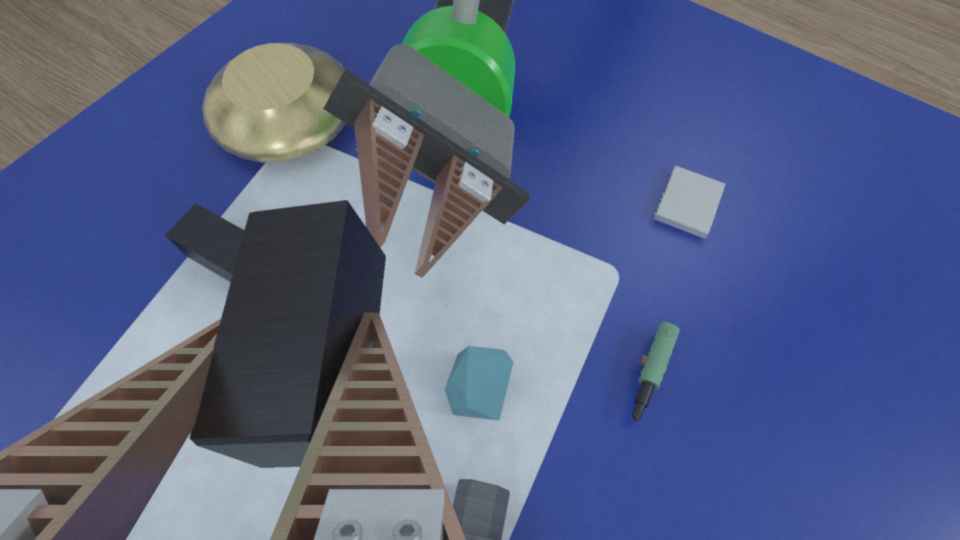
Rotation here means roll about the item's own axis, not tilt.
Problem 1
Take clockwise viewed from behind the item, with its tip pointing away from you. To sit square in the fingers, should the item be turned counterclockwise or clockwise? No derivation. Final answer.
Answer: Clockwise

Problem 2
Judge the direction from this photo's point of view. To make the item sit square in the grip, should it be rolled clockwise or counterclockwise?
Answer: Clockwise
